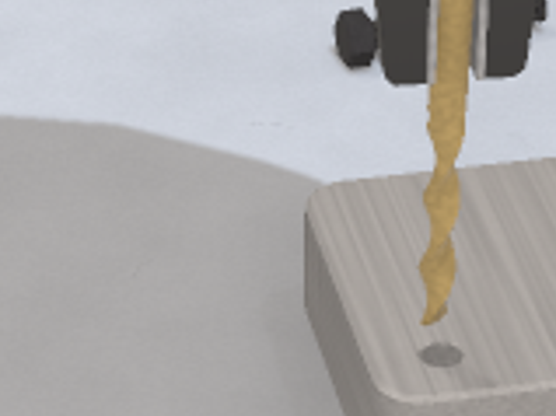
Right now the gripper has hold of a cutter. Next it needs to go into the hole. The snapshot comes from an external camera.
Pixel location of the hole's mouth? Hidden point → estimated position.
(441, 354)

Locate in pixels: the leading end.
(433, 315)

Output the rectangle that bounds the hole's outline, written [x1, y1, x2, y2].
[420, 342, 462, 366]

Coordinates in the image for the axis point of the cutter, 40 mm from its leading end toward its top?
(449, 68)

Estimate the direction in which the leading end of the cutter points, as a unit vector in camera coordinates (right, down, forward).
[0.01, 0.70, 0.72]

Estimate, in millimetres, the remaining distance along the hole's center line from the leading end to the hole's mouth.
6 mm

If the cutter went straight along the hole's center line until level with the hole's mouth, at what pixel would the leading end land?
(432, 352)

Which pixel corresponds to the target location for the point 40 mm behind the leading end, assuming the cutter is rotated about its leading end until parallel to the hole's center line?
(443, 34)

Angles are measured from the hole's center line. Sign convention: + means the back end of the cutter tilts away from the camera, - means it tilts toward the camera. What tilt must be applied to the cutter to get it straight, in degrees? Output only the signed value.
+9.9

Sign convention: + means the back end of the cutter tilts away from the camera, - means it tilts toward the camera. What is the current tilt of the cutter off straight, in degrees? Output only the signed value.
-9.9

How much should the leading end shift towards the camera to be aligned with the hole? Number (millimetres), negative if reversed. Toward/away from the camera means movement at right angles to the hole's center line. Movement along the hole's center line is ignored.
0

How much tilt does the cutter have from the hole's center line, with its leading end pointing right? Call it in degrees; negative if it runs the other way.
-1.2

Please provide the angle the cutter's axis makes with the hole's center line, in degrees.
10.0°
